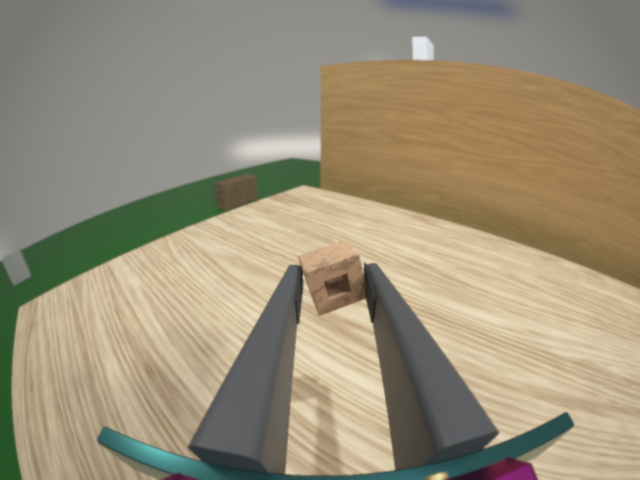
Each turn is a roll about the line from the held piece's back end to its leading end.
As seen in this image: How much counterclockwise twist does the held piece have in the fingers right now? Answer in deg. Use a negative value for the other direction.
+13
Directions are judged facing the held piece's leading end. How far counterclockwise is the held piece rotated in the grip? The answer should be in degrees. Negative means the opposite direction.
-13
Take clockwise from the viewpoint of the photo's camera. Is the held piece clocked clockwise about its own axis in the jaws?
no
